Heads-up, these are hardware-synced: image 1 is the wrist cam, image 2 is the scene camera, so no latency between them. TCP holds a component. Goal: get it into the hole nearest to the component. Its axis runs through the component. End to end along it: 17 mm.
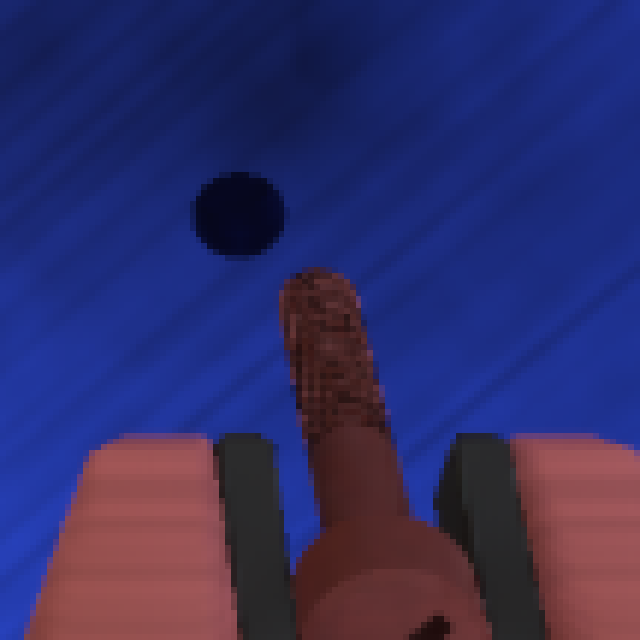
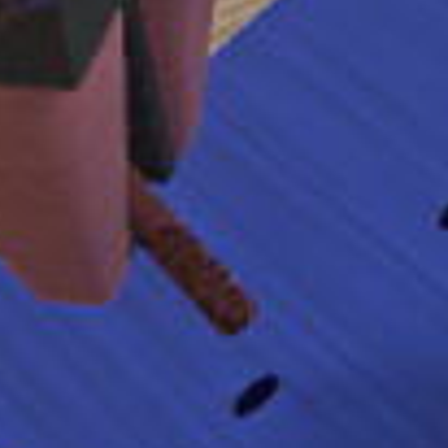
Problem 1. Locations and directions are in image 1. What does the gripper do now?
Shift the component 2.0 mm left and 1.5 mm towards the camera. Then guide it straight in.
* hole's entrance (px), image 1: (238, 215)
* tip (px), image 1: (317, 302)
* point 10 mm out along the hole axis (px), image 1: (280, 387)
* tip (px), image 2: (240, 320)
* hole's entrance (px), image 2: (255, 395)
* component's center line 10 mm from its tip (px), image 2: (138, 208)
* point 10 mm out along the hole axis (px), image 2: (155, 280)
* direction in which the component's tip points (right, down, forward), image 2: [0.63, 0.69, 0.35]
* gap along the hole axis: 3.9 mm
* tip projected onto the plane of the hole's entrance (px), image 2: (278, 365)
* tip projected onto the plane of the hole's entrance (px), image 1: (300, 238)
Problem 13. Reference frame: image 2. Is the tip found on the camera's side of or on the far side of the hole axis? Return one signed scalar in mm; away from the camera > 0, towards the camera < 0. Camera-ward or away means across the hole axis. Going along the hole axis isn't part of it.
+1.1
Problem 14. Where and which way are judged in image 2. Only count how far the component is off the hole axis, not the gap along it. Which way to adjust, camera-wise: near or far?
Near.
